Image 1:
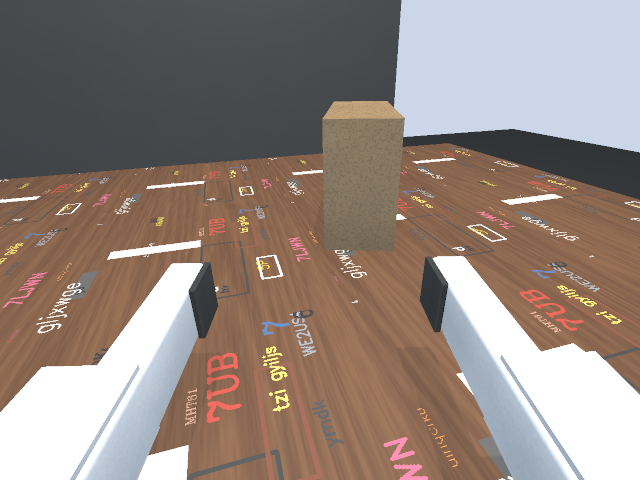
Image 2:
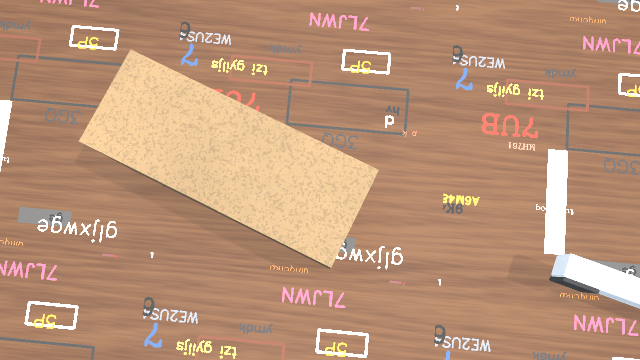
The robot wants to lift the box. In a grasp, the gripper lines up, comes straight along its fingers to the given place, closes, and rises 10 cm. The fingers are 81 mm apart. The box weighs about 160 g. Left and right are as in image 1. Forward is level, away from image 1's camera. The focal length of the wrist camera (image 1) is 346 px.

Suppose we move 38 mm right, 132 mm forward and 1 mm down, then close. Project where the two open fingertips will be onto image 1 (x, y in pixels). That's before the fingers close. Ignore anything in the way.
(315, 184) and (426, 182)

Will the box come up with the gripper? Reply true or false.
true
